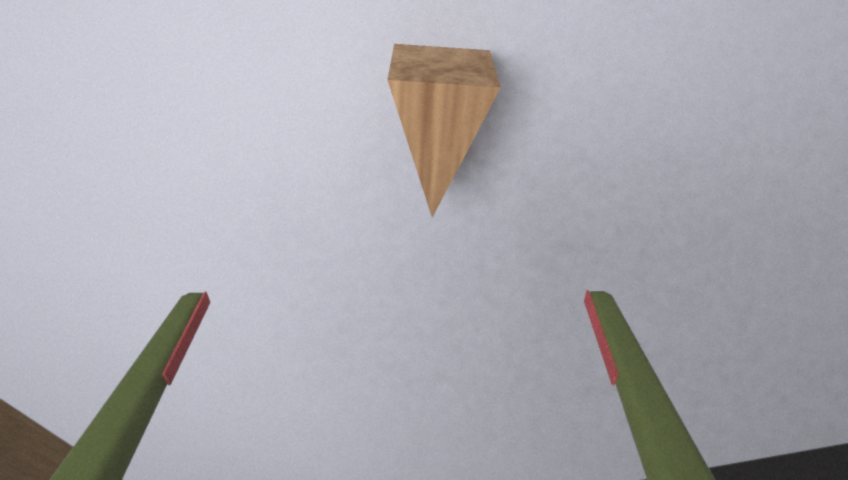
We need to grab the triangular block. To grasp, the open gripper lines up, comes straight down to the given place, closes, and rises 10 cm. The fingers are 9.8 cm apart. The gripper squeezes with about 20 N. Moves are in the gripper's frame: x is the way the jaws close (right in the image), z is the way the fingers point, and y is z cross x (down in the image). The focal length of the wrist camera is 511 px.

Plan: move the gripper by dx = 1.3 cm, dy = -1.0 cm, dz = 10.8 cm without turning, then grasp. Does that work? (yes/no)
yes

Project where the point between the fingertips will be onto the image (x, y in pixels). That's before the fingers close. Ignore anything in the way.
(439, 96)

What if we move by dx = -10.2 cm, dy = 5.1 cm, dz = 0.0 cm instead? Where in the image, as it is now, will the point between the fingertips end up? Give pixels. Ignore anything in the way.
(91, 410)

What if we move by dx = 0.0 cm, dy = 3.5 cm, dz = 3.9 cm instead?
(406, 289)
